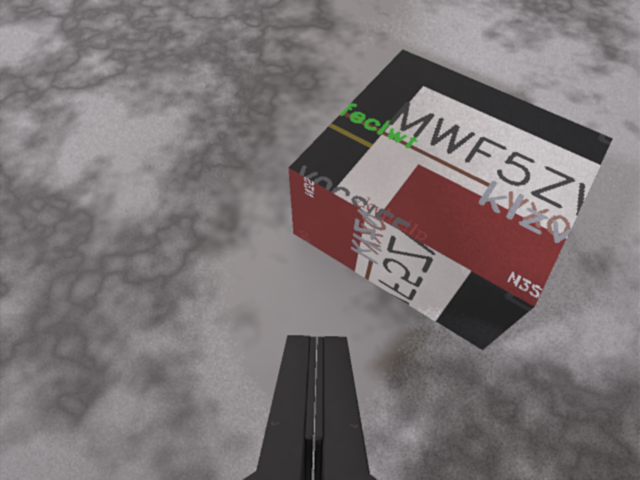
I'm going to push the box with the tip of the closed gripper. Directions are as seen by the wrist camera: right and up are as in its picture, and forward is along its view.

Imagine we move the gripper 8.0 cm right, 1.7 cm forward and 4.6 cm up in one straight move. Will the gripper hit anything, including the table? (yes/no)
yes
